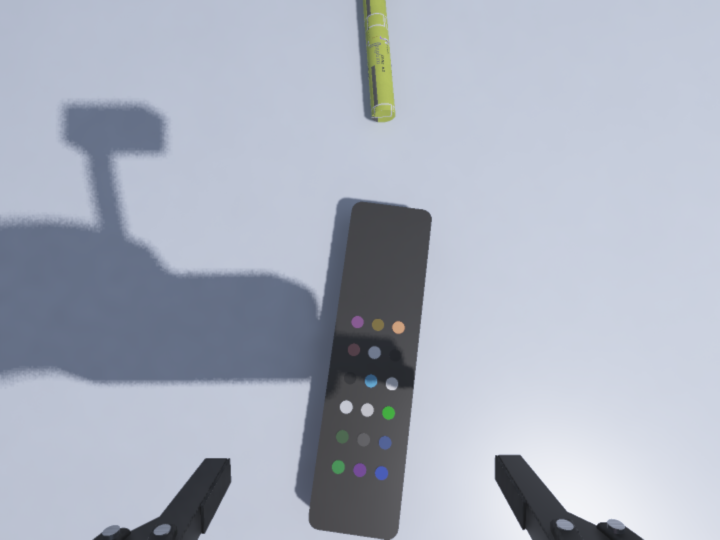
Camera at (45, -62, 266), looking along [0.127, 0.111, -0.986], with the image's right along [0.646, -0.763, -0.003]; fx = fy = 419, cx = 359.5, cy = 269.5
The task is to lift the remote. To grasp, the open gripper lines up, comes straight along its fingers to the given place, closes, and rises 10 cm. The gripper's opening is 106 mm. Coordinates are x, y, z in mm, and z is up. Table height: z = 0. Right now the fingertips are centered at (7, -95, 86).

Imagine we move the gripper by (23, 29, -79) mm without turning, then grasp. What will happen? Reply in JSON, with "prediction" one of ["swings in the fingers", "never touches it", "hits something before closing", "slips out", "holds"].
{"prediction": "holds"}

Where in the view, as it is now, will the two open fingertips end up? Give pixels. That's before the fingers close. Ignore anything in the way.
(263, 366) and (438, 364)

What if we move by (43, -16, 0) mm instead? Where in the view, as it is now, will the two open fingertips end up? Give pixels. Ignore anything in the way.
(329, 411) and (587, 408)

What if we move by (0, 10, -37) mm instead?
(239, 433) and (454, 430)

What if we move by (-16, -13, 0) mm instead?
(226, 525) and (495, 522)

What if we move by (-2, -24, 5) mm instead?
(268, 521) and (544, 517)

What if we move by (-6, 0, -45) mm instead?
(250, 453) and (459, 450)

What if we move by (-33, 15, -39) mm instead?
(186, 480) and (403, 477)

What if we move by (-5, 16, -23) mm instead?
(213, 439) and (443, 436)

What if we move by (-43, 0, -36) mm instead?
(192, 520) and (415, 517)
